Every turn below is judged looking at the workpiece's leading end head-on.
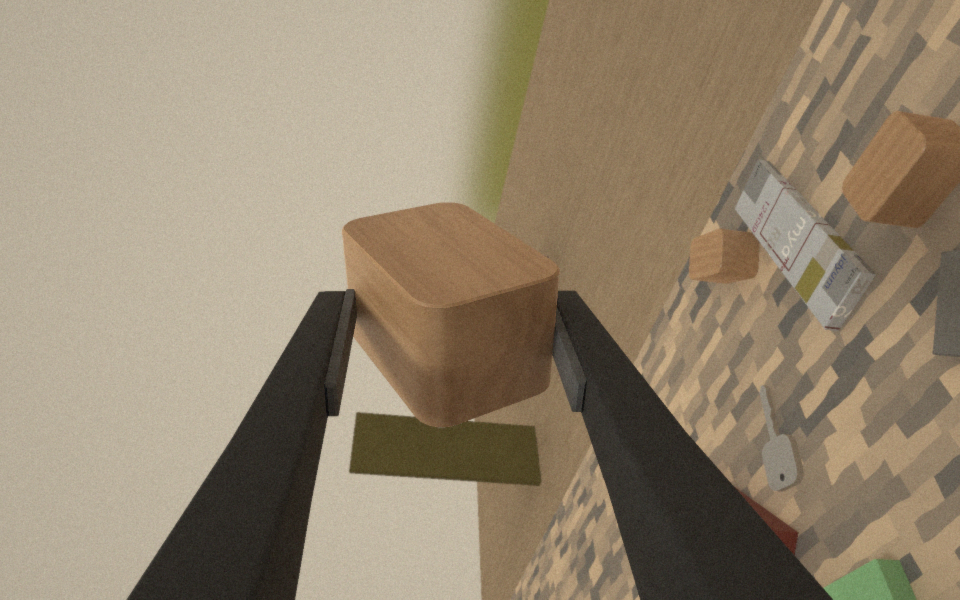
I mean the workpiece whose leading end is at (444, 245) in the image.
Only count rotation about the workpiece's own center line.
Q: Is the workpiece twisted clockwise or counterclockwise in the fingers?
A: Counterclockwise
